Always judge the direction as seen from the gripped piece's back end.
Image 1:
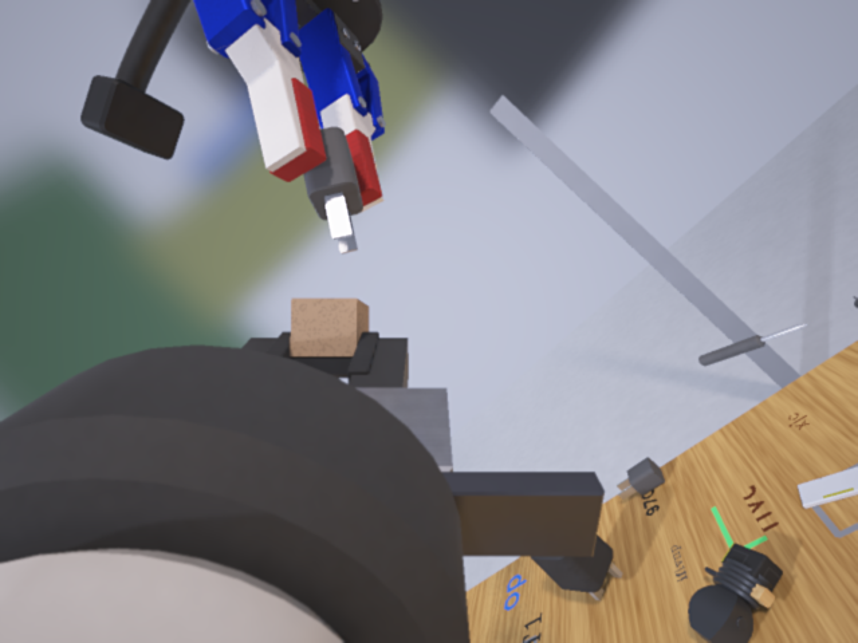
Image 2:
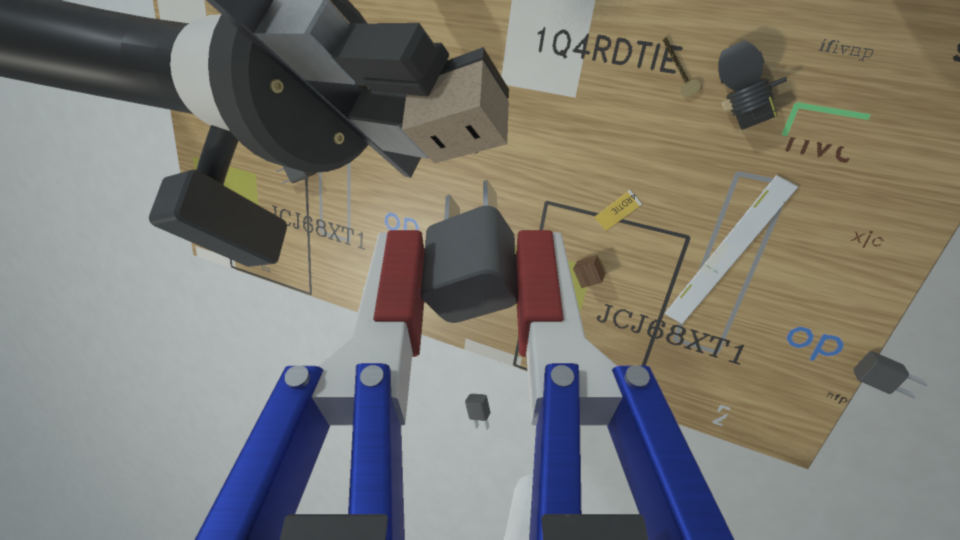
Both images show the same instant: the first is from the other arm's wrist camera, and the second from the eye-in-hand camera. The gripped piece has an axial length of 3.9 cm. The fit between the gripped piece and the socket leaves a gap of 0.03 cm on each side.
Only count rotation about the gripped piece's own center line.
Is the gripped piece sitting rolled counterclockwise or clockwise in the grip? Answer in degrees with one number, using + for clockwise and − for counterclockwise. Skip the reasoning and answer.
-27
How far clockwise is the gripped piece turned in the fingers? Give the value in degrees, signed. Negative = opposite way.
-27
